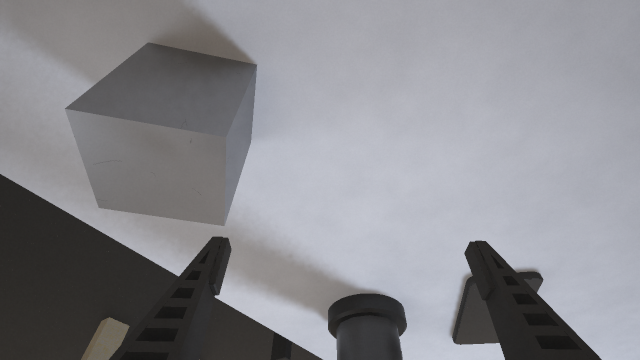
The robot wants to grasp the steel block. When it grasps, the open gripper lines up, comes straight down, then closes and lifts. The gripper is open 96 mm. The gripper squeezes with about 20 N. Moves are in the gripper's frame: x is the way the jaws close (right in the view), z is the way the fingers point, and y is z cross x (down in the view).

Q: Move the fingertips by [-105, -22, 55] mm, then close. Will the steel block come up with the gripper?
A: No
